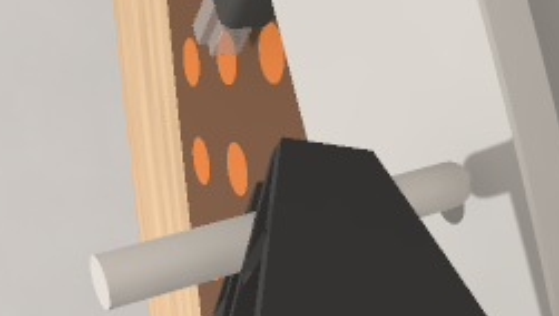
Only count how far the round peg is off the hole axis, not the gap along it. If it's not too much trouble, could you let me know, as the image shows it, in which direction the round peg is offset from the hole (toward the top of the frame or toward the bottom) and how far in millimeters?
Toward the top of the frame, 1.4 mm

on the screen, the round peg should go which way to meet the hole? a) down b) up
a

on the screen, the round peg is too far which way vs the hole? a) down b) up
b

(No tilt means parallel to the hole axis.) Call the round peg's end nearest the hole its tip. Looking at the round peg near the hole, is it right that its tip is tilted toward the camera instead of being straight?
No

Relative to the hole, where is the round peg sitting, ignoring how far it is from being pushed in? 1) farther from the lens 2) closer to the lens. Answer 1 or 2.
2

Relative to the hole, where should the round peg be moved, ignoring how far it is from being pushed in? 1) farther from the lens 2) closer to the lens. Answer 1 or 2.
1
